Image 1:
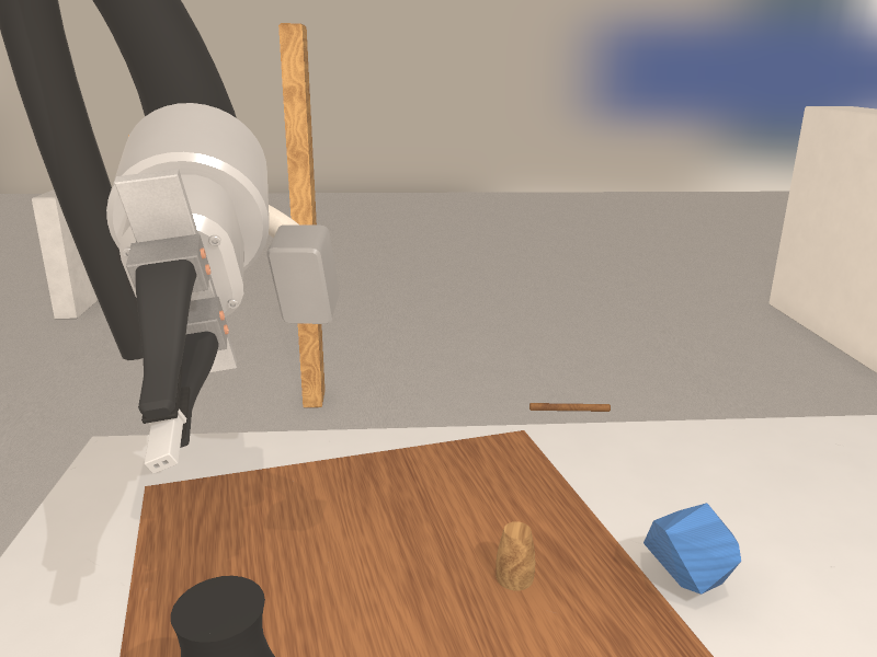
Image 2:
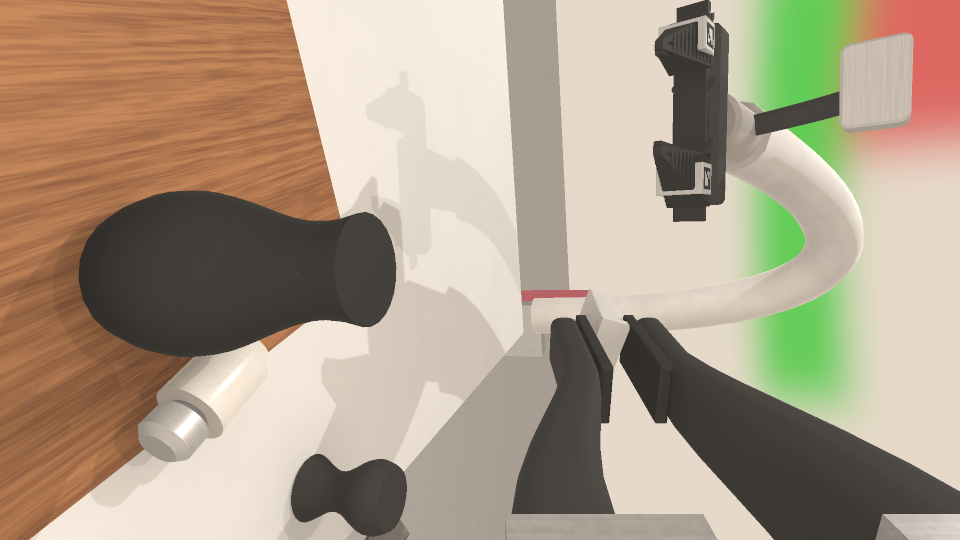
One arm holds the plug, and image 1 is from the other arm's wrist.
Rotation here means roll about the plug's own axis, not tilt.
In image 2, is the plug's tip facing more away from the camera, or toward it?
Away
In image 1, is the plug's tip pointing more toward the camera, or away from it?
Toward
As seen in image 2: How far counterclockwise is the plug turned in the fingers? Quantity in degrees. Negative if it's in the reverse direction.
-15
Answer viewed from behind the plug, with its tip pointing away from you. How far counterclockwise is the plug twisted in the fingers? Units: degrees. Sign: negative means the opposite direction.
-15
